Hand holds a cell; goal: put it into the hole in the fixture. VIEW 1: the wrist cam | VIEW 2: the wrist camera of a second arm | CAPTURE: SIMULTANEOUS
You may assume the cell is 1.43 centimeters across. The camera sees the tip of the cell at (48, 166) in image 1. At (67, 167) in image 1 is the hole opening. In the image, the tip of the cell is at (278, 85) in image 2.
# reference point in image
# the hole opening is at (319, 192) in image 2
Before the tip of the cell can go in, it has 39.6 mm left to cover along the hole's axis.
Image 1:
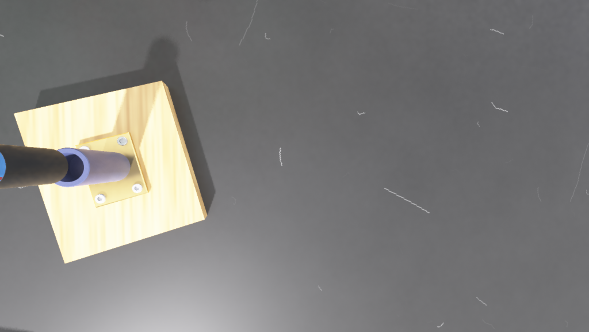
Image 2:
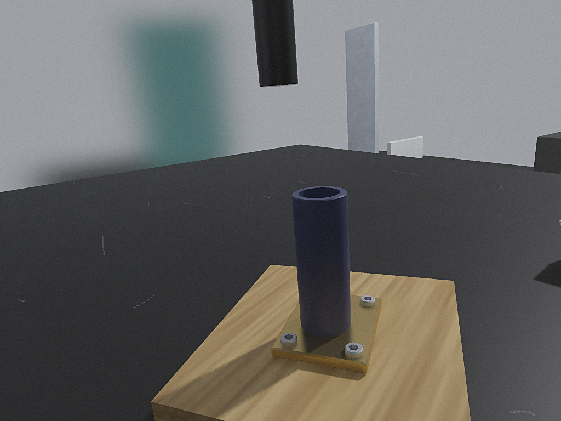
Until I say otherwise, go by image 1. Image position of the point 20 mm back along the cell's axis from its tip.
(8, 166)
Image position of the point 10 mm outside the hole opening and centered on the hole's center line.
(55, 167)
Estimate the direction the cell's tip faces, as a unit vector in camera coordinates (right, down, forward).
[-0.19, 0.00, 0.98]
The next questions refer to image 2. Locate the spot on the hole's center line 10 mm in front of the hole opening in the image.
(317, 166)
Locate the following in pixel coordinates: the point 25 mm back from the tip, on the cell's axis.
(273, 11)
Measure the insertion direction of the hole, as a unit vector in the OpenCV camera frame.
[0.08, 0.95, 0.29]
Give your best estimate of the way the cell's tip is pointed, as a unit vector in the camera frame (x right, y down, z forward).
[0.08, 0.95, 0.29]
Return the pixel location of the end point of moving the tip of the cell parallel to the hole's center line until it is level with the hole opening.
(286, 189)
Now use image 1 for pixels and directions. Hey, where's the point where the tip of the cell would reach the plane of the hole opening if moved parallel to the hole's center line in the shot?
(98, 166)
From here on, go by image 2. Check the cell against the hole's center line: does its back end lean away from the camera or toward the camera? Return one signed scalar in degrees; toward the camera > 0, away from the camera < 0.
0
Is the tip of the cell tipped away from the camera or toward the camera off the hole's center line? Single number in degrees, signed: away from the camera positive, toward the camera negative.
0
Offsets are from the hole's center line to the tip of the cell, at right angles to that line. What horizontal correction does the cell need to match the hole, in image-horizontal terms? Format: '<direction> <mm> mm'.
right 12.4 mm
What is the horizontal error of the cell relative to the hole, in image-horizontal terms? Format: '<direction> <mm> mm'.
left 12.4 mm
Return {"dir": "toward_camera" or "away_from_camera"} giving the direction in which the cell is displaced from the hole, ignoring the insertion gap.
{"dir": "away_from_camera"}
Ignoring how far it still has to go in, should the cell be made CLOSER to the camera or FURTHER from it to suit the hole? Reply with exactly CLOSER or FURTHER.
CLOSER
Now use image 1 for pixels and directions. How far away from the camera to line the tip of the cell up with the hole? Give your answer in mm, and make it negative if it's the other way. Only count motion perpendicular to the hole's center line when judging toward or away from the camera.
14.6
